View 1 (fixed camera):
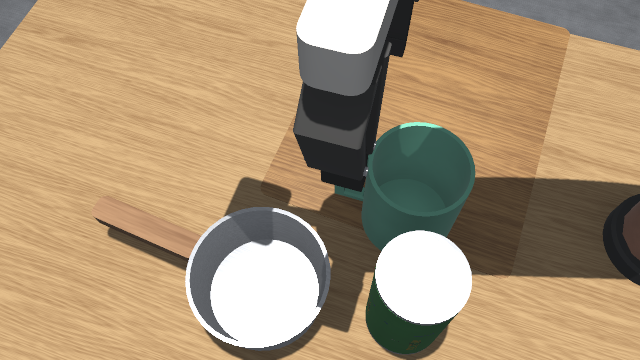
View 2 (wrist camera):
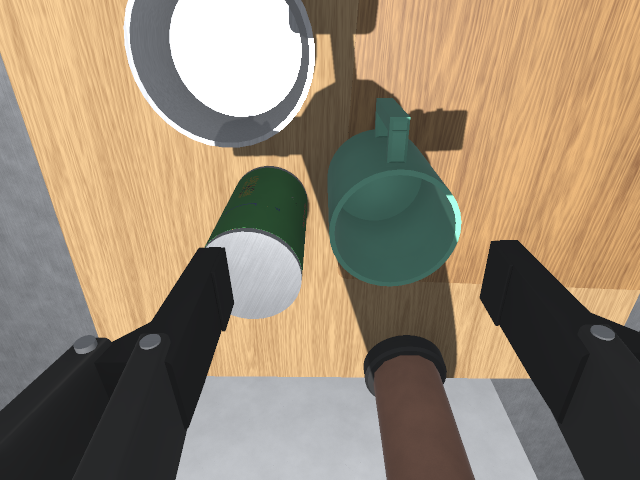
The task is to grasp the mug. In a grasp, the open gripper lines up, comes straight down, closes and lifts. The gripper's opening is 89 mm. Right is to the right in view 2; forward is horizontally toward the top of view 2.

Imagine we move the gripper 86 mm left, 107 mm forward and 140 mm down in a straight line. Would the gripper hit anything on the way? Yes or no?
No
